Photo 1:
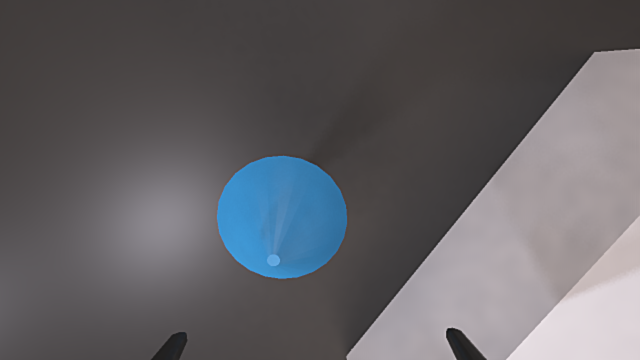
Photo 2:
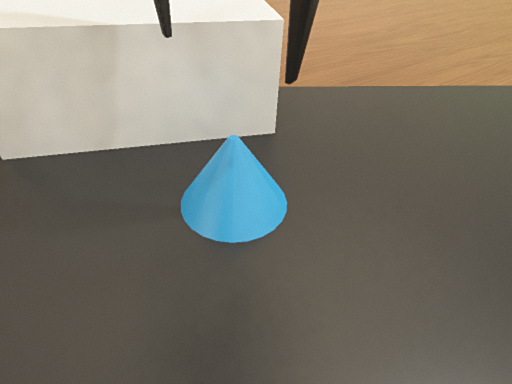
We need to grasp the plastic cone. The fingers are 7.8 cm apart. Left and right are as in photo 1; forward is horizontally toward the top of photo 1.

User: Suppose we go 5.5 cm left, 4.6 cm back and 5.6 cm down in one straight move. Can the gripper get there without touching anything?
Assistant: Yes
